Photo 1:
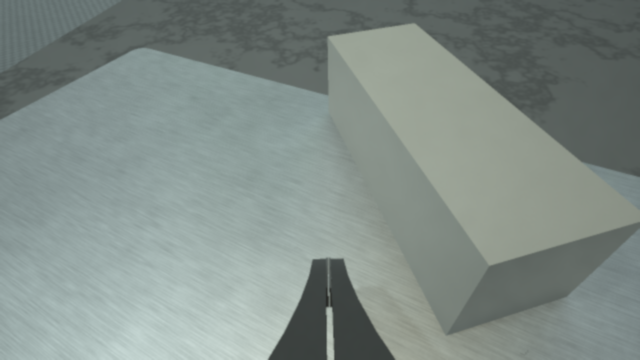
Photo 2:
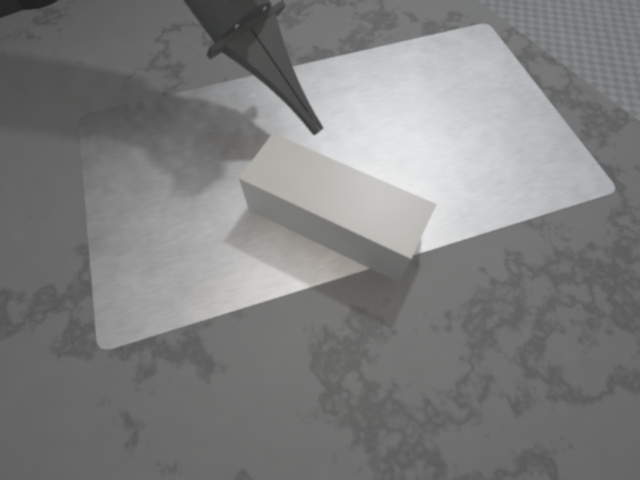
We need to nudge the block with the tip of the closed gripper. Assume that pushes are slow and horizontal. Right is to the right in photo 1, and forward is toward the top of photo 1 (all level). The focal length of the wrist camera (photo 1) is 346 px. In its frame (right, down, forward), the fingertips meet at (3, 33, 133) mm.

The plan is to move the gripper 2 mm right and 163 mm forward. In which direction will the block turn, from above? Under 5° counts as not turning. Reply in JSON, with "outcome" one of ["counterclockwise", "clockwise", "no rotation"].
{"outcome": "no rotation"}

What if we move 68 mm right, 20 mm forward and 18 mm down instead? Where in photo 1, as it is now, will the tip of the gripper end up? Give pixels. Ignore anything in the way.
(477, 244)

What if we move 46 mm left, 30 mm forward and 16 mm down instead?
(232, 228)

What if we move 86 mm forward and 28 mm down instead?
(326, 165)

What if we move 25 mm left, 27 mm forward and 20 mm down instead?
(275, 238)
